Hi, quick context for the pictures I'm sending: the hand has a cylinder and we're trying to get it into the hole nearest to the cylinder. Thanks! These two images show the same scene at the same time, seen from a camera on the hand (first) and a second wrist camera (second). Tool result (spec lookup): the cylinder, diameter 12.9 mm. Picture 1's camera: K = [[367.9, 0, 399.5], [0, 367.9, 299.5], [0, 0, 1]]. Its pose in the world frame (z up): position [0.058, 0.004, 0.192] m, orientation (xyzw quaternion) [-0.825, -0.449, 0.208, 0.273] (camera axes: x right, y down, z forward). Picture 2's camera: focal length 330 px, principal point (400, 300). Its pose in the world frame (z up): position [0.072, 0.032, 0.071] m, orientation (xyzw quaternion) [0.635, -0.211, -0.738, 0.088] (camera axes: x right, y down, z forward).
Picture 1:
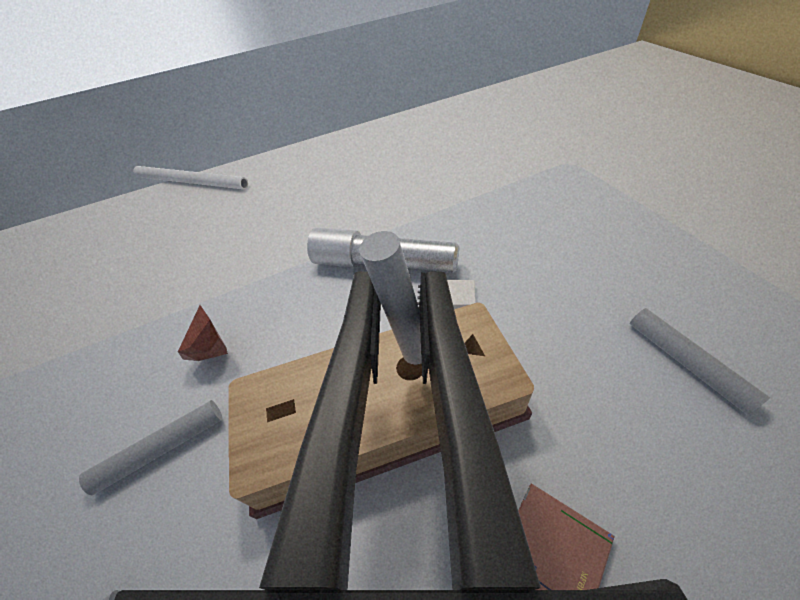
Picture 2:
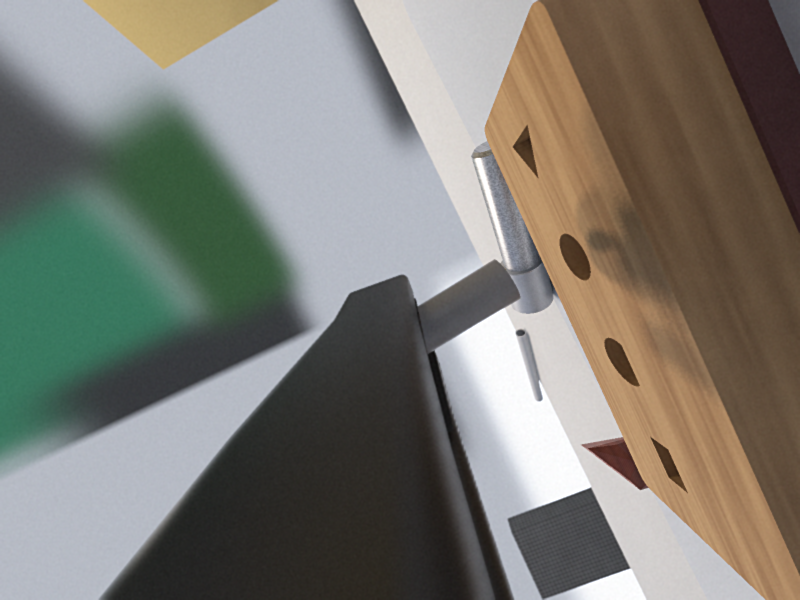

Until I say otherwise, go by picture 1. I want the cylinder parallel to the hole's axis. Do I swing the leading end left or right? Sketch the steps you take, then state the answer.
Leading end at (416, 351)
50 mm back along its center line: (391, 279)
If it were straight, that would be at (407, 273)
The difference has a component of 16.7 px left
At about 2.93 px/mm, that's 16.7 / 2.93 = 5.7 mm
Its back end leans asin(5.7 / 50) = 7° that way, so its leading end points right
Answer: left

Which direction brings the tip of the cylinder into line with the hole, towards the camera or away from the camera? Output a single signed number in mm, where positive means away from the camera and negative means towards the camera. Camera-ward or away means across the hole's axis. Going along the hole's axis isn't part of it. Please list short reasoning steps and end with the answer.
Picture 1: leading end at (416, 351), hole at (410, 367)
Picture 2: leading end at (506, 279), hole at (574, 257)
Let g be the gap along the axis, d the offset away from picture 1's camera, and s the offset to the right in picture 1
s ≈ 3.7 mm
In picture 1 it looks 6.6 mm out along the axis: 0.49 g + 0.87 d - 0.02 s = 6.6
In picture 2 it looks 16.9 mm out along the axis: 0.93 g + 0.35 d - 0.13 s = 16.9
Solving: g = 20.1 mm, d = -3.6 mm
Answer: 3.6

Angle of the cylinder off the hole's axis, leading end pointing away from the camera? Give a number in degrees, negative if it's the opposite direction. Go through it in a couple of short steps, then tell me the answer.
If it were straight, the cylinder would be seen about 32° from end-on
It's seen about 31° from end-on
Its back end leans 32 - 31 = 1° towards the camera, so its leading end points away from the camera
Answer: 1

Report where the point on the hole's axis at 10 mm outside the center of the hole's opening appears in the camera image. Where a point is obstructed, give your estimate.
(409, 356)

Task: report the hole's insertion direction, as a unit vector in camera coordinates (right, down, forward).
[0.10, 0.64, 0.76]

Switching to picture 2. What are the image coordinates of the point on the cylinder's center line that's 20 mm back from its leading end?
(443, 317)

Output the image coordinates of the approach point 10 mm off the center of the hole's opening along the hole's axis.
(540, 272)

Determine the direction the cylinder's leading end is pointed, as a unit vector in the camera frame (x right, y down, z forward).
[0.84, -0.53, -0.11]

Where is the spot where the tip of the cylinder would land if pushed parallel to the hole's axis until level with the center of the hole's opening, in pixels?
(577, 246)

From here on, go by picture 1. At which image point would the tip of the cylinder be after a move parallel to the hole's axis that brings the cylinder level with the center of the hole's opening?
(419, 373)

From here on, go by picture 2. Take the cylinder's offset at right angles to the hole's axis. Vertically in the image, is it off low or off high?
High
